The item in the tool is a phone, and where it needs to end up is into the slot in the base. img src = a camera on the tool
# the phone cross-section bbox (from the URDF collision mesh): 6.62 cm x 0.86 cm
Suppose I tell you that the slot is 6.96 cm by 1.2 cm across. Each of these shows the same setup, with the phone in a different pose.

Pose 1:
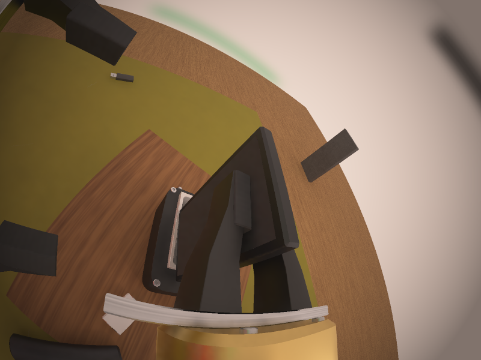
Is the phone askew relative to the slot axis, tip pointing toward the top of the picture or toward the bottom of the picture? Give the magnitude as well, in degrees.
0.0 degrees
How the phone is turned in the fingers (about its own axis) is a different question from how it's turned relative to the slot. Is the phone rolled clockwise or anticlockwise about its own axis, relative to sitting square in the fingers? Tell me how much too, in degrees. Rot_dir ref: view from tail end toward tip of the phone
5.7 degrees anticlockwise
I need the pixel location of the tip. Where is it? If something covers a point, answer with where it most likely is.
[181, 244]
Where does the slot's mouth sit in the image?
[184, 228]

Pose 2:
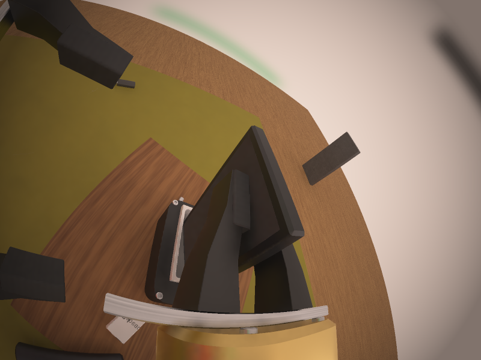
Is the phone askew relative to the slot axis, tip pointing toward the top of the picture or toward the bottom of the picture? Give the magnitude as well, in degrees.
5.9 degrees down
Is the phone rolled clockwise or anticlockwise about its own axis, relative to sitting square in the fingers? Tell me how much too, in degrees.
7.4 degrees anticlockwise
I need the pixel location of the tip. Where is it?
[188, 256]
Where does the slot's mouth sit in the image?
[186, 242]

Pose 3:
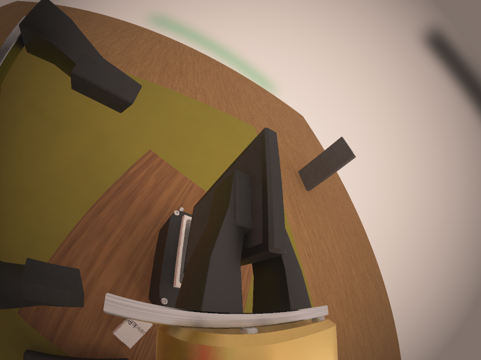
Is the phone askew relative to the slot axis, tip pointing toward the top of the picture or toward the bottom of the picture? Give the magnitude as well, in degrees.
7.9 degrees up
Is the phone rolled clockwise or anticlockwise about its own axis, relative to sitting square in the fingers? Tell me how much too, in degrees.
0.4 degrees anticlockwise
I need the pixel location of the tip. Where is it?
[192, 239]
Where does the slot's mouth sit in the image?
[188, 250]

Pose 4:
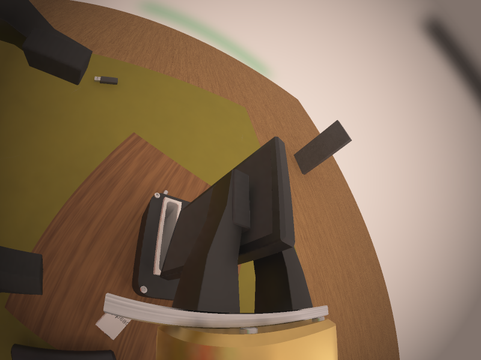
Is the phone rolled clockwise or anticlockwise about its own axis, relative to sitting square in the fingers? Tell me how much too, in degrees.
7.7 degrees clockwise
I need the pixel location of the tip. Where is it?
[173, 243]
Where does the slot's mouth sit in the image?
[168, 234]

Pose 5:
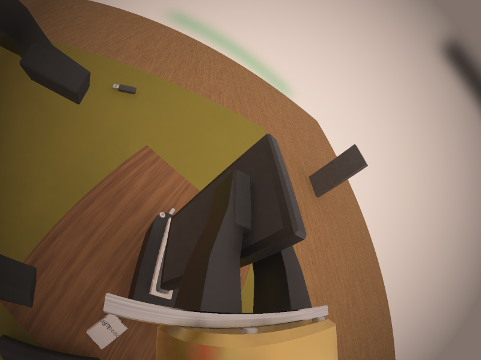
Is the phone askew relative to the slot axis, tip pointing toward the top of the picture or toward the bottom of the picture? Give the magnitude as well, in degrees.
6.2 degrees down
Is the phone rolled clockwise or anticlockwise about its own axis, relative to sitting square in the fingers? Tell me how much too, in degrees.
1.1 degrees clockwise
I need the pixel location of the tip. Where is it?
[169, 251]
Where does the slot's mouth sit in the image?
[169, 256]

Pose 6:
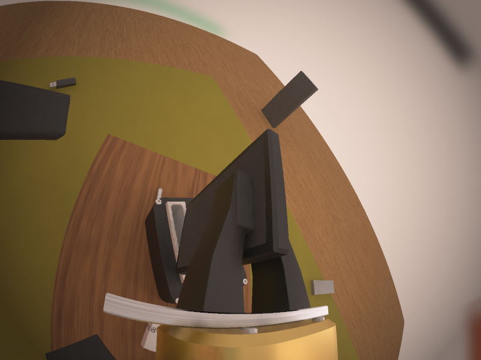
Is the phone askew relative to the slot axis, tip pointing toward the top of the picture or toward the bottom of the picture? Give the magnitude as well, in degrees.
2.8 degrees up
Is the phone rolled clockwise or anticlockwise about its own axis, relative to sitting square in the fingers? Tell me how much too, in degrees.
0.2 degrees anticlockwise
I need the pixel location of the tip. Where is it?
[184, 238]
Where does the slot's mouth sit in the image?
[183, 239]

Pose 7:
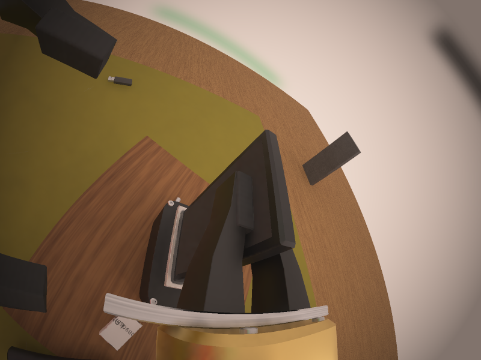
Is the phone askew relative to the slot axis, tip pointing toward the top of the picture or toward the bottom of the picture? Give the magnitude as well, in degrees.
0.0 degrees
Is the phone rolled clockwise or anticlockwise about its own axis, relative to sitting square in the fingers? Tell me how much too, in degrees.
0.0 degrees
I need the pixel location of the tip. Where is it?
[182, 245]
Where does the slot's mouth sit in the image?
[182, 245]
